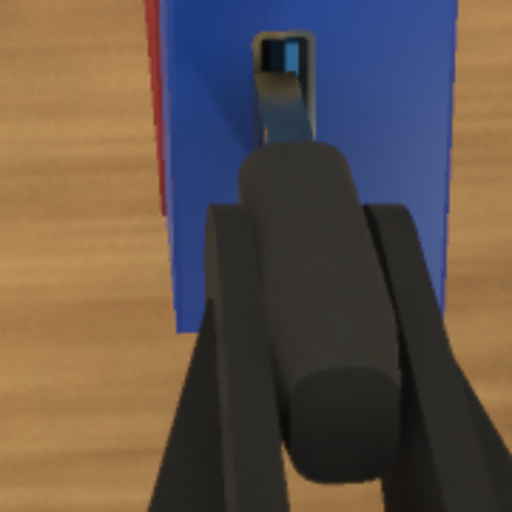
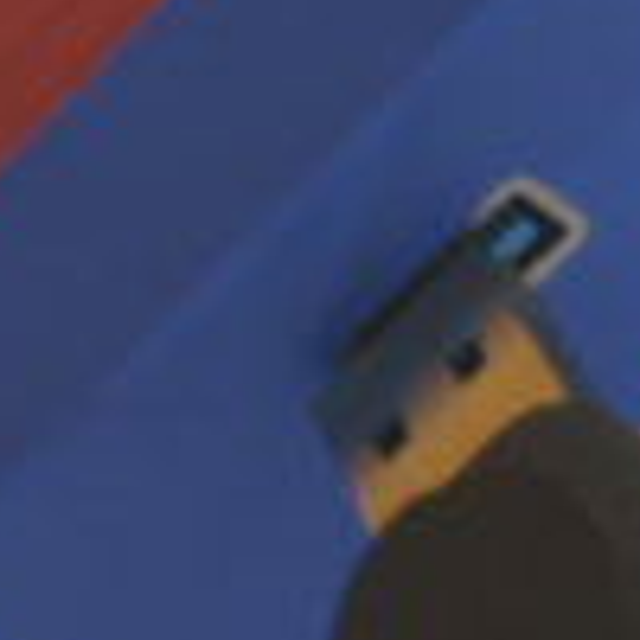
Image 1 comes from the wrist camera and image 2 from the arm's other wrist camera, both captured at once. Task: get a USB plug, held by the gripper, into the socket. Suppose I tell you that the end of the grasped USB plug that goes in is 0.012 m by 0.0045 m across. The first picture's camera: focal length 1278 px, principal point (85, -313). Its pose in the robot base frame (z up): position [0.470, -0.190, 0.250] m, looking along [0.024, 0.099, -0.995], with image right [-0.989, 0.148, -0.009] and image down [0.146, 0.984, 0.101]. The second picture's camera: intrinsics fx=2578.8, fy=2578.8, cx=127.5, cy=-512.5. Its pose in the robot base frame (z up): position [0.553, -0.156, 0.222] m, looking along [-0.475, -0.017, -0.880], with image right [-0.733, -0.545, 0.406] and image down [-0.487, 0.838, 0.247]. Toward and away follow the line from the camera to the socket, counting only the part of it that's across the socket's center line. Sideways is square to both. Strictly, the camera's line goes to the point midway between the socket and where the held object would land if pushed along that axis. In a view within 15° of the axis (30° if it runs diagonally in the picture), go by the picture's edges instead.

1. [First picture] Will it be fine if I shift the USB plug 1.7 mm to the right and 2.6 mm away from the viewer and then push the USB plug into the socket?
No. That move goes the wrong way. Shift the USB plug 1.7 mm to the right and 2.6 mm toward the viewer. Then guide it straight in.

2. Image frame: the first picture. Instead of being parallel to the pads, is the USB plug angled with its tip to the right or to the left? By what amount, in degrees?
0 deg

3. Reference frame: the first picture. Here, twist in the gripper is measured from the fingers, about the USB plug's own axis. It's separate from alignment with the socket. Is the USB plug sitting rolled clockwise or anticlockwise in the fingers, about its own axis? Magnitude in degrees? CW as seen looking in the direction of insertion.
3 deg anticlockwise
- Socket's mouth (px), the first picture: (284, 90)
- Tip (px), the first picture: (275, 122)
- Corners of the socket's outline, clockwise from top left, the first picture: (260, 38), (308, 36), (307, 140), (261, 142)
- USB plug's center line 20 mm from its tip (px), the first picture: (307, 264)
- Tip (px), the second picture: (415, 338)
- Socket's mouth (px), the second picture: (459, 292)
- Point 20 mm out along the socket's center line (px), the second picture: (638, 598)
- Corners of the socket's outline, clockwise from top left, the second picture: (344, 356), (516, 186), (573, 229), (404, 395)
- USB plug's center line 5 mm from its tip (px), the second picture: (454, 409)
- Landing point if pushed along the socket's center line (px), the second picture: (406, 321)
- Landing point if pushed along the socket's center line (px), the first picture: (273, 114)
